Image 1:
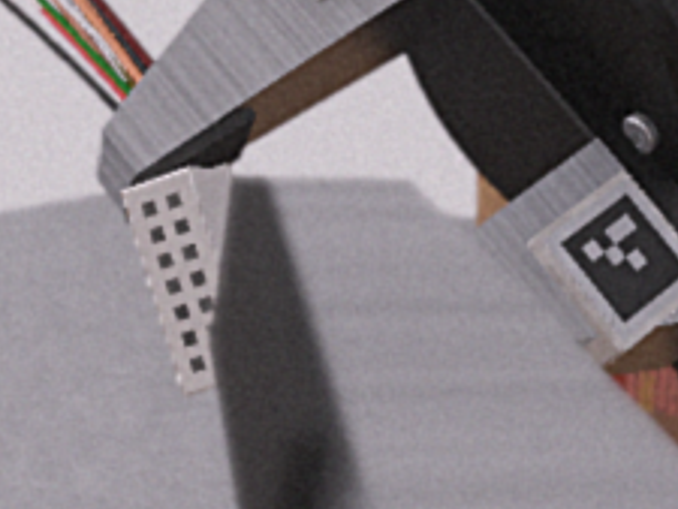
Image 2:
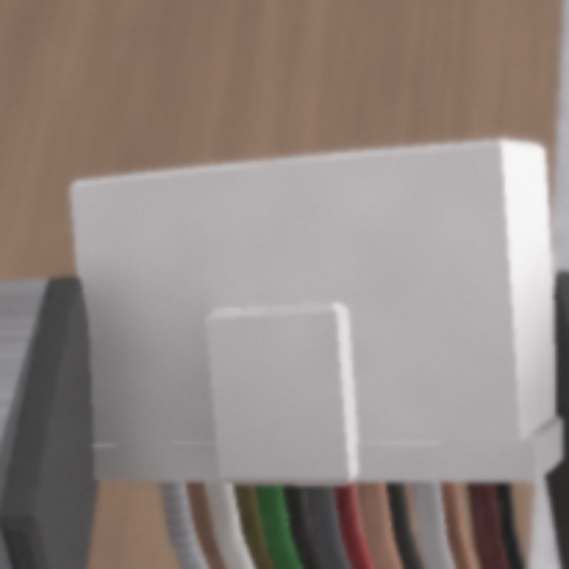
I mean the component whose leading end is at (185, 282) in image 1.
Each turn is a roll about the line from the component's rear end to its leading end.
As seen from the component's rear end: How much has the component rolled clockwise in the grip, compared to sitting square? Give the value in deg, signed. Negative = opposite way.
-23
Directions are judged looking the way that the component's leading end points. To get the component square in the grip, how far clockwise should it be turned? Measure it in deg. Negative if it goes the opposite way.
+23
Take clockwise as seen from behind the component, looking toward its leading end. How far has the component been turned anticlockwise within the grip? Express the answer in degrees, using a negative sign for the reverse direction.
+23
